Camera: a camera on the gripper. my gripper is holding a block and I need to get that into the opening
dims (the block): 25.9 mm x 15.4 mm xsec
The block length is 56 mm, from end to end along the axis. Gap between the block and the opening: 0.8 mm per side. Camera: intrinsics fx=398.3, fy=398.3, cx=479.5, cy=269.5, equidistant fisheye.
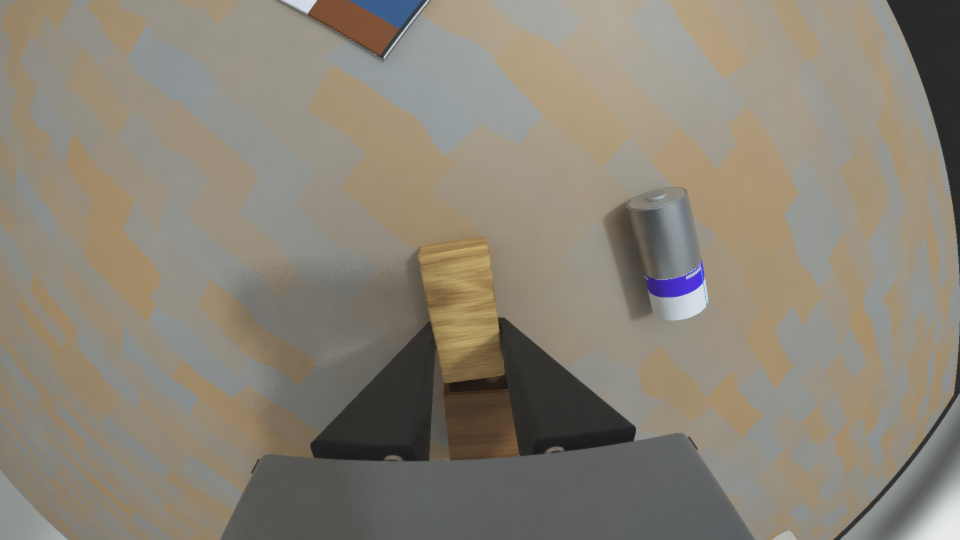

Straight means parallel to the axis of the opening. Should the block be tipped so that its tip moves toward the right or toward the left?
Its tip should move toward the left.

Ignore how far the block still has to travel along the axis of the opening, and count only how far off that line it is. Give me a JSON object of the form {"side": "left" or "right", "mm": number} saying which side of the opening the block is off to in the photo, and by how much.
{"side": "left", "mm": 2.9}

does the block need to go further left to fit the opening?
no
